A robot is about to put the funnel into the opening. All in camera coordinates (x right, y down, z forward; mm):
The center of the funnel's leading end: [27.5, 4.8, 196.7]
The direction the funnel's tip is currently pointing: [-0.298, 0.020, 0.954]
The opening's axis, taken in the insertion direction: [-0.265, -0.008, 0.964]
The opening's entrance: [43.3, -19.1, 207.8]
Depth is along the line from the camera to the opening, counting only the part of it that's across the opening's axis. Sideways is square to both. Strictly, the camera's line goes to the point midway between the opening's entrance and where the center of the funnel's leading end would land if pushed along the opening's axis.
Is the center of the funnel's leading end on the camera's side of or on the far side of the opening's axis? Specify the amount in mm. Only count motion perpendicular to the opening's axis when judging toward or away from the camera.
19.7 mm to the camera's side
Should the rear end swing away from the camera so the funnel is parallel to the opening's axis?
no
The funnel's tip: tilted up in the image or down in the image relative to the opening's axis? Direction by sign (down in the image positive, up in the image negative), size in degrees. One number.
1.5
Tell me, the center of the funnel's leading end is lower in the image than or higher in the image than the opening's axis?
lower
